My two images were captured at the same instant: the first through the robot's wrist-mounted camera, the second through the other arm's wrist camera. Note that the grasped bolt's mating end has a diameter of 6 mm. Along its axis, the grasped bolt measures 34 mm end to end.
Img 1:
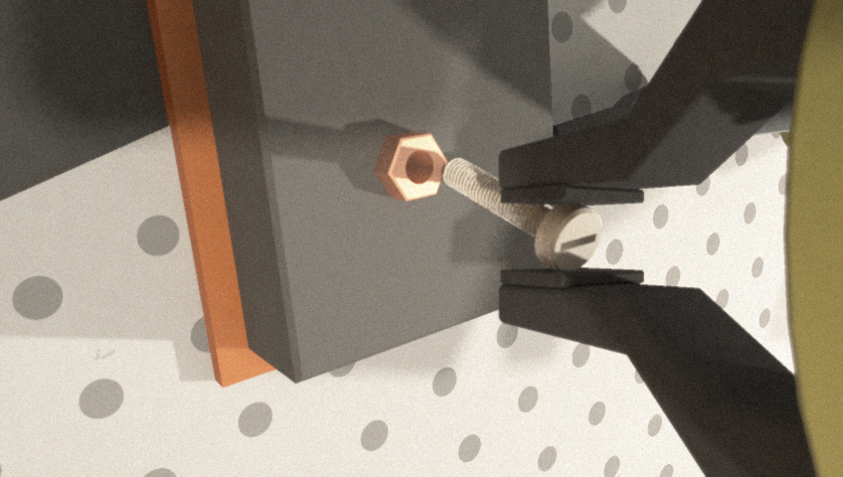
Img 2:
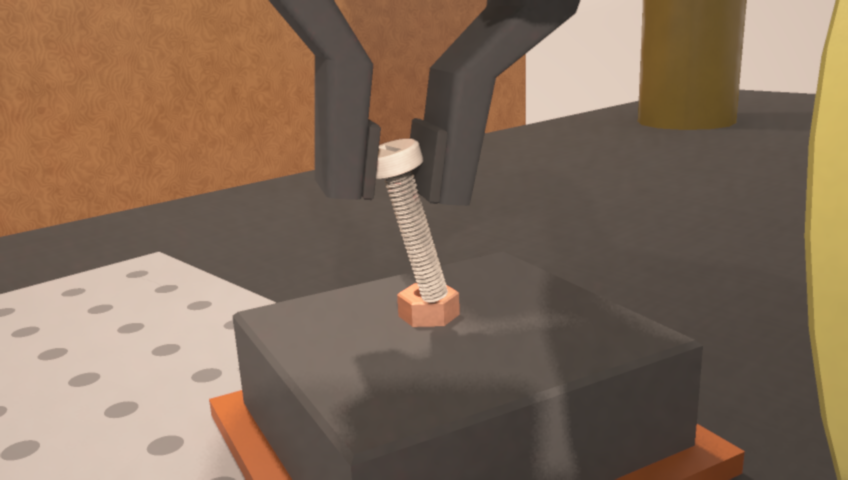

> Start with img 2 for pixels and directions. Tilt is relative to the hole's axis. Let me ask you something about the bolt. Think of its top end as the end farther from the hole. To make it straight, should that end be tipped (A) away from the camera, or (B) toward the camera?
A

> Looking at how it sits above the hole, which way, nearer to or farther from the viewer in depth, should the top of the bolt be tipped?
Away from the viewer

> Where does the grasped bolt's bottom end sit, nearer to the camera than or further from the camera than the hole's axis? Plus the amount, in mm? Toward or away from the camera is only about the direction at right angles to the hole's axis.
Nearer, 7 mm
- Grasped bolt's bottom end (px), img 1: [455, 172]
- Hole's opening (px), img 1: [419, 167]
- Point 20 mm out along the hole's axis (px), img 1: [488, 177]
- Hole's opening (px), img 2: [427, 292]
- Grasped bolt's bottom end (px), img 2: [435, 295]
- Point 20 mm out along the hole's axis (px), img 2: [424, 205]
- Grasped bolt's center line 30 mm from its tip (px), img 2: [395, 165]
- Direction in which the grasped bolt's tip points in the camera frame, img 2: [0.27, 0.89, 0.37]
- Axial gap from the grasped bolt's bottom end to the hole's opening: 2 mm
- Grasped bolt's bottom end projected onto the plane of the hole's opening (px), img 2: [435, 304]
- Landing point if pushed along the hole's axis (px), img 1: [449, 171]

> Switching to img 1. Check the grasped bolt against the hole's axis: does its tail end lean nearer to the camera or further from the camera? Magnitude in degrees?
Further, 2°

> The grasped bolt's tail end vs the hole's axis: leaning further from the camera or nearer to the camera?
Further
